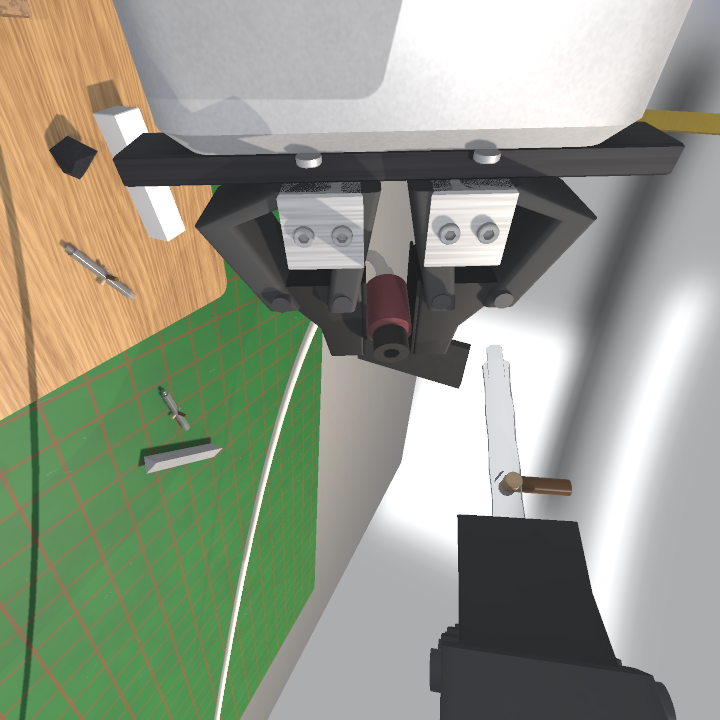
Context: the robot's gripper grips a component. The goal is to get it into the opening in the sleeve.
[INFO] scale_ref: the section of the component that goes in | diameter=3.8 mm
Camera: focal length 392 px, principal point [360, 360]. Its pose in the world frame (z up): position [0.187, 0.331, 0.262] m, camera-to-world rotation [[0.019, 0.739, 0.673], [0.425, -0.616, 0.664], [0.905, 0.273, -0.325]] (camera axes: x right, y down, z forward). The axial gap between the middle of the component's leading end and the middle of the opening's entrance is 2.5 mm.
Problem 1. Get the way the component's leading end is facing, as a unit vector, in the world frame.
[-0.30, 0.90, -0.31]
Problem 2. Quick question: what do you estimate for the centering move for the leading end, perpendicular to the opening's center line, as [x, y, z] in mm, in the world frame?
[4.7, -10.3, -23.6]
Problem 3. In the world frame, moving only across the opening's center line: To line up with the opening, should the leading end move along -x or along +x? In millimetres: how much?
4.7 mm +x
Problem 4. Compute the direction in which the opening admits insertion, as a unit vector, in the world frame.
[-0.27, 0.86, -0.43]
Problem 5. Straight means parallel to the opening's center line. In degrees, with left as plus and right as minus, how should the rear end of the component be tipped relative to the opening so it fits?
-8°
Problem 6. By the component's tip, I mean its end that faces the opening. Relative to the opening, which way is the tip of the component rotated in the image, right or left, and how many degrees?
Right, 8 degrees
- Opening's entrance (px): [391, 353]
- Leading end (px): [494, 348]
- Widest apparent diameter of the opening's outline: 16 px
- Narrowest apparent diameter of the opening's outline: 9 px
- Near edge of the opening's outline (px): [389, 349]
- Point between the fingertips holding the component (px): [509, 529]
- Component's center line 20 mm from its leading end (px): [500, 422]
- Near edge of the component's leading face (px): [494, 344]
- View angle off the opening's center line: 57°
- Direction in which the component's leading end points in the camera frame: [0.10, -0.86, 0.50]
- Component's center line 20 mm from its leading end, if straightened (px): [512, 421]
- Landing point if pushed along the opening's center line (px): [492, 340]
